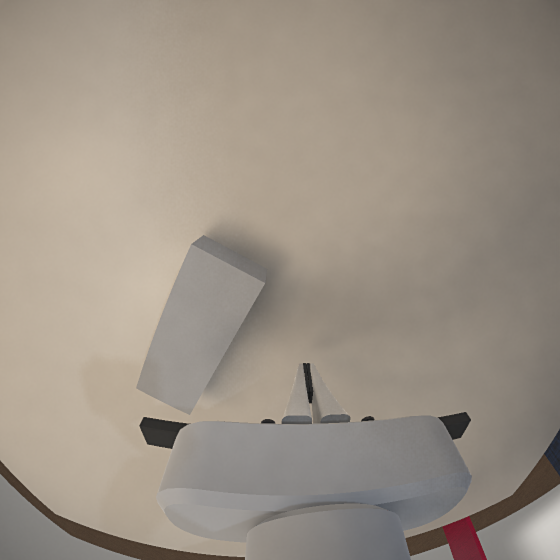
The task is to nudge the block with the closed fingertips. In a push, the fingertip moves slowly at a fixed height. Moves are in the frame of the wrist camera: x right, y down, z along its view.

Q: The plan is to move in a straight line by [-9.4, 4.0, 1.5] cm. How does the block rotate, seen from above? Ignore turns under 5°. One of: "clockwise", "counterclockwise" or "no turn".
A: clockwise

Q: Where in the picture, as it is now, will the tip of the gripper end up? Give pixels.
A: [150, 414]

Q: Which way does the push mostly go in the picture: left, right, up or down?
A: left

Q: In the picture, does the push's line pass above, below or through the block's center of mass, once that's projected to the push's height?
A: Below it
